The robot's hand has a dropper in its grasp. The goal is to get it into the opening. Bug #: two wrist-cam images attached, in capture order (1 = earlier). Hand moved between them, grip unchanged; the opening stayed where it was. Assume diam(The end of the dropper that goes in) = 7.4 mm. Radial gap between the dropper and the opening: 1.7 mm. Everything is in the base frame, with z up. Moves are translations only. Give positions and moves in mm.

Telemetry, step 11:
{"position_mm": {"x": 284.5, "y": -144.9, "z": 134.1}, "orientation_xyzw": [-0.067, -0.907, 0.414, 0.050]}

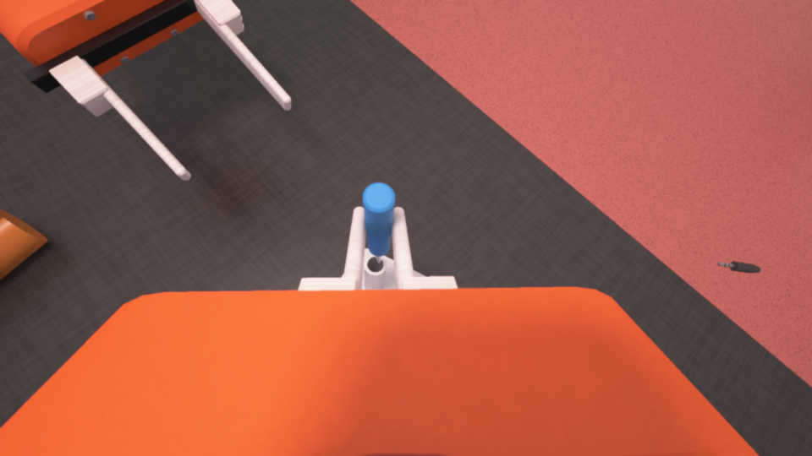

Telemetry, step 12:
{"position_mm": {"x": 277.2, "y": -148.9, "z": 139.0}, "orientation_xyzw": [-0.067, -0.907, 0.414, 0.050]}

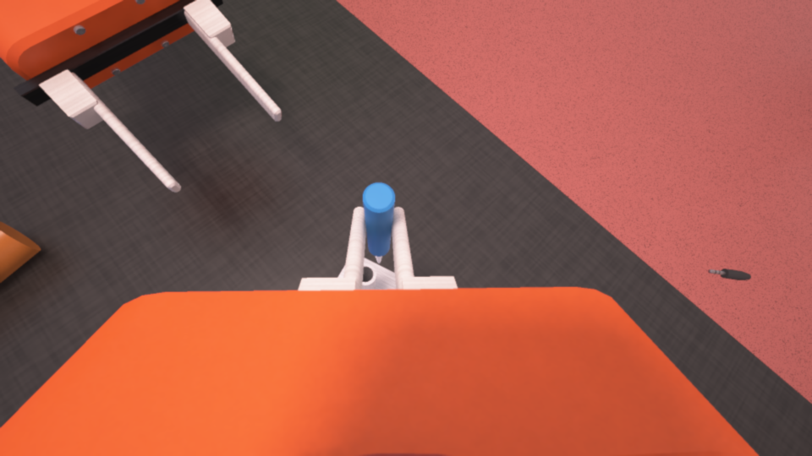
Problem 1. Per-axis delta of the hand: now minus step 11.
{"x": -7.3, "y": -4.0, "z": 4.9}
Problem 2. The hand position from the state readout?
{"x": 277.2, "y": -148.9, "z": 139.0}
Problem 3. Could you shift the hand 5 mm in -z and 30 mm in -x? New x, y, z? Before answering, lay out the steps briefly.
Now at {"x": 277.2, "y": -148.9, "z": 139.0}
Move by {"x": -30.0, "y": 0.0, "z": -5.0}
x: 277.2 - 30.0 = 247.2
y: -148.9 + 0.0 = -148.9
z: 139.0 - 5.0 = 134.0
Answer: {"x": 247.2, "y": -148.9, "z": 134.0}
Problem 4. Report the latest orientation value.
[-0.067, -0.907, 0.414, 0.050]
